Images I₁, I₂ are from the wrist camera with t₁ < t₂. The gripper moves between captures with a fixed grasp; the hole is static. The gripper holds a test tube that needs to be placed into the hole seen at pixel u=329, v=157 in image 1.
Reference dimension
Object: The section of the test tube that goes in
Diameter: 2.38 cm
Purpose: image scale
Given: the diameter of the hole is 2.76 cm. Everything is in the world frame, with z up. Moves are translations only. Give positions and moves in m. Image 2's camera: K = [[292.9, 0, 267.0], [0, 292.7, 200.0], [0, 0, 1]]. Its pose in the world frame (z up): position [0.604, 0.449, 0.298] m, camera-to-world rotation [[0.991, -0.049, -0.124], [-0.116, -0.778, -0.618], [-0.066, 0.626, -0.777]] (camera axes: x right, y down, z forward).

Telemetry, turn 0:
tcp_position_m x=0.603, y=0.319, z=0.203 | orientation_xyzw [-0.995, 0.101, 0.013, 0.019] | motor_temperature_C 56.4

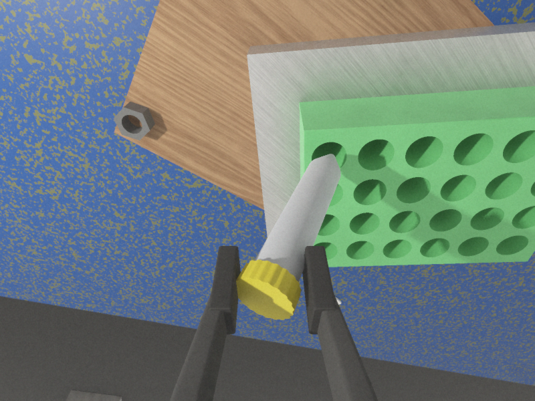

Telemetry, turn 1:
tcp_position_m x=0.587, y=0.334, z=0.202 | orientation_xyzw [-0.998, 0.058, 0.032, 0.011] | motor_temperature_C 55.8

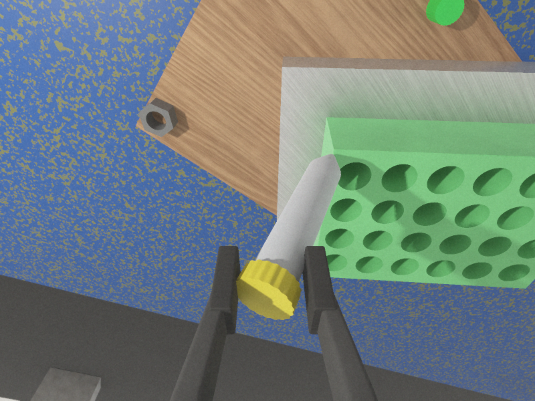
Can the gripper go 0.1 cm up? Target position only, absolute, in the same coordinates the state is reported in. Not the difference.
x=0.587, y=0.334, z=0.203
